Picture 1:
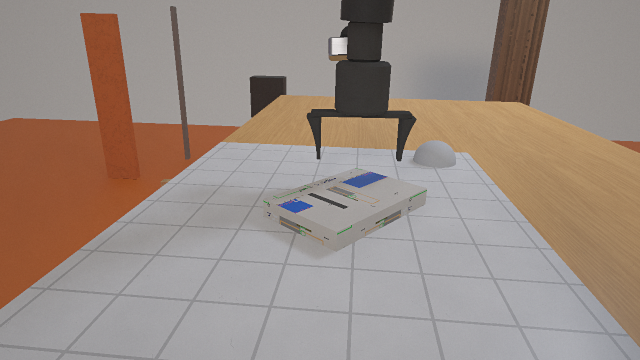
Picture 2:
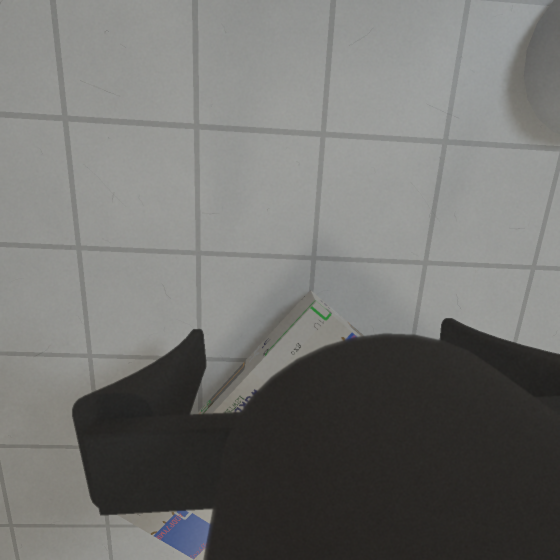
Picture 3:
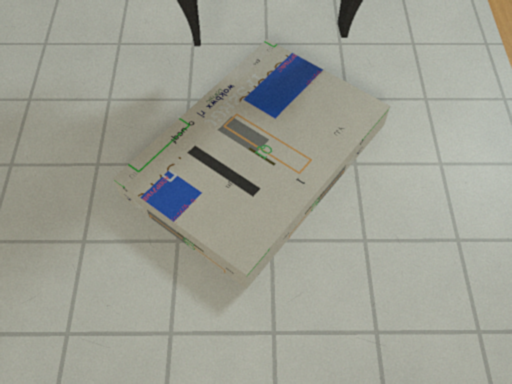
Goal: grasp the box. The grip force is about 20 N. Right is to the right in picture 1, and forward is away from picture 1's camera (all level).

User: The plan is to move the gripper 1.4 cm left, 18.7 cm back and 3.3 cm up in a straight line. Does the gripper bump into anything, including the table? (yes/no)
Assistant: no
